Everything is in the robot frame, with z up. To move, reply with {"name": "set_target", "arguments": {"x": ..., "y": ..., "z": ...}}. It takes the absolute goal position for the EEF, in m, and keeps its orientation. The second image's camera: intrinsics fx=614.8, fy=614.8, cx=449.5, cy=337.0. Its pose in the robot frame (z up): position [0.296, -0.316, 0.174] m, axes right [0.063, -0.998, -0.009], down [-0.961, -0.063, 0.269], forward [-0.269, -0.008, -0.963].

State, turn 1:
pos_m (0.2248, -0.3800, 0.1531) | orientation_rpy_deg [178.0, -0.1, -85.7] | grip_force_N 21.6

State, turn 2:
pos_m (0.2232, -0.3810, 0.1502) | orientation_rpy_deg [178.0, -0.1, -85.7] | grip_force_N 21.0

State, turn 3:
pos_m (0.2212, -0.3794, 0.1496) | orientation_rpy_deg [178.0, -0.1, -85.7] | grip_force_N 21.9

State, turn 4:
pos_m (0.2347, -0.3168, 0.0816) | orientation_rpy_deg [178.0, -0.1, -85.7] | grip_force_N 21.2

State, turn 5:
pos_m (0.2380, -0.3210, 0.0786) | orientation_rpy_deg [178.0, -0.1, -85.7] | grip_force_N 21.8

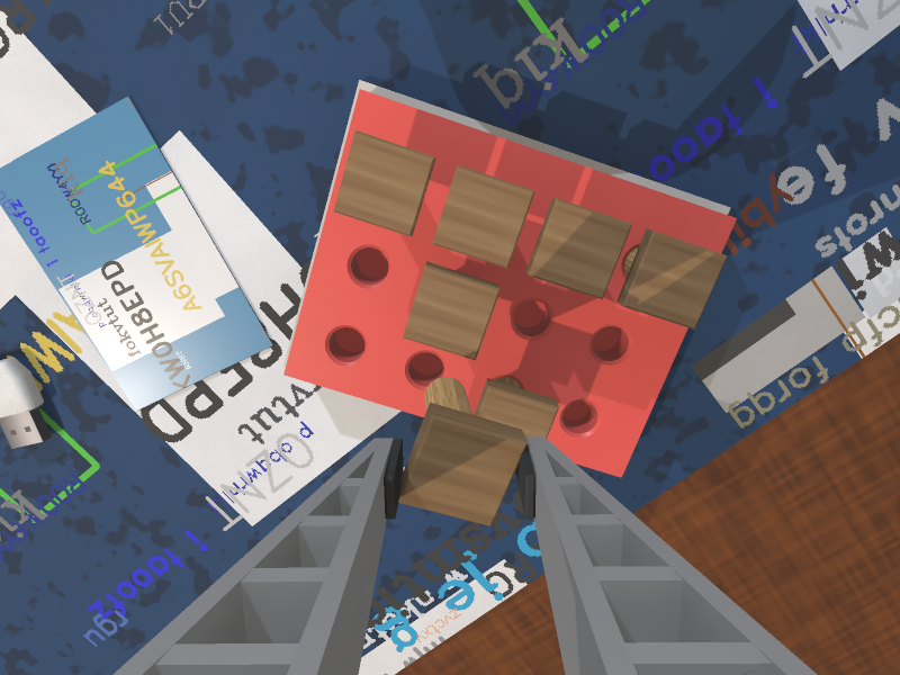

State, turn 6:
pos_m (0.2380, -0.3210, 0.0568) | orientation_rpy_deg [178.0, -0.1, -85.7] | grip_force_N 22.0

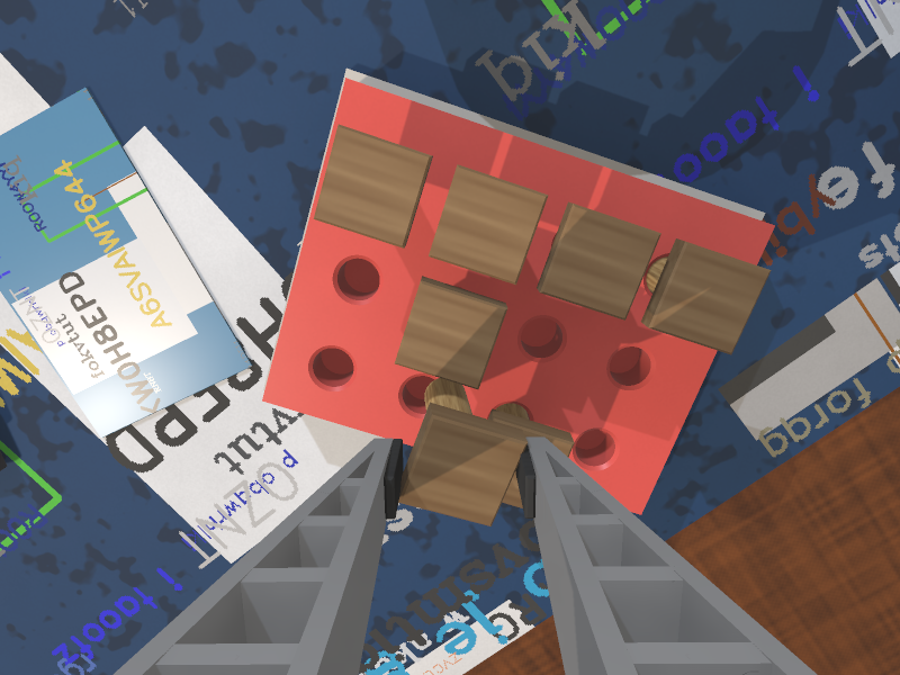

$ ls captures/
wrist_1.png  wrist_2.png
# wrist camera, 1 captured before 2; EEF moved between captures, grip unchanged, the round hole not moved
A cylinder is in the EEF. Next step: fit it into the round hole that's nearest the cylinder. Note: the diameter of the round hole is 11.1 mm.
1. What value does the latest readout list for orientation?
[178.0, -0.1, -85.7]
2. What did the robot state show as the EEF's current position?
(0.2380, -0.3210, 0.0568)
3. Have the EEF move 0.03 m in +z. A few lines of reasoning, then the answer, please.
Now at (0.2380, -0.3210, 0.0568)
Move by (0.0000, 0.0000, 0.0300)
x: 0.2380 + 0.0000 = 0.2380
y: -0.3210 + 0.0000 = -0.3210
z: 0.0568 + 0.0300 = 0.0868
Answer: {"name": "set_target", "arguments": {"x": 0.2380, "y": -0.3210, "z": 0.0868}}
